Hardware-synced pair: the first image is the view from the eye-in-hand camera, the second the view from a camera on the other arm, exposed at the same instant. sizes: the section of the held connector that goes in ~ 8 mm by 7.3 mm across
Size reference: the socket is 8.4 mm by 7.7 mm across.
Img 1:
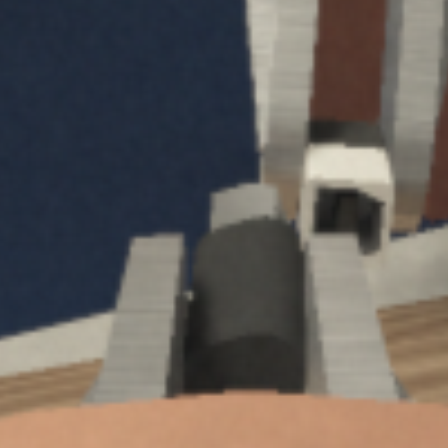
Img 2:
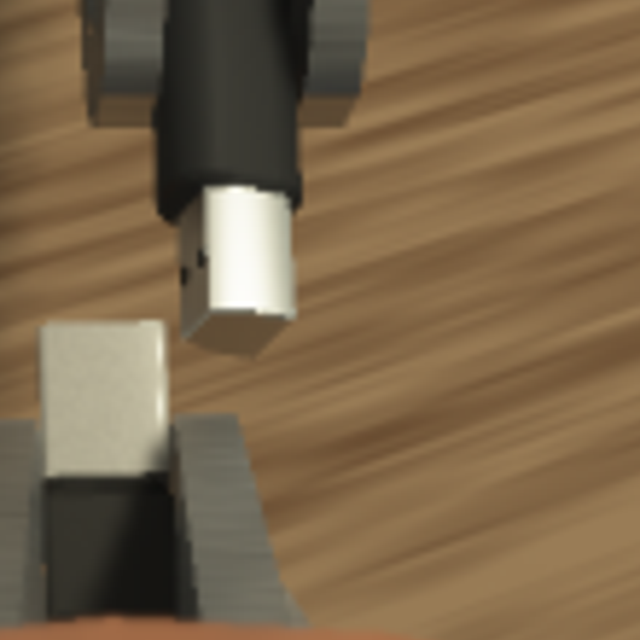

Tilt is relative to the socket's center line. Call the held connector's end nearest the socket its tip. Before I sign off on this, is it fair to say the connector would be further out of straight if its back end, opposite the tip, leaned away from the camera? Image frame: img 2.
Yes
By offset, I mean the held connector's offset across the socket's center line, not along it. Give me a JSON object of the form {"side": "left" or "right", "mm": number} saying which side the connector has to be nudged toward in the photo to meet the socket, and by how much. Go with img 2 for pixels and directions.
{"side": "left", "mm": 11.4}
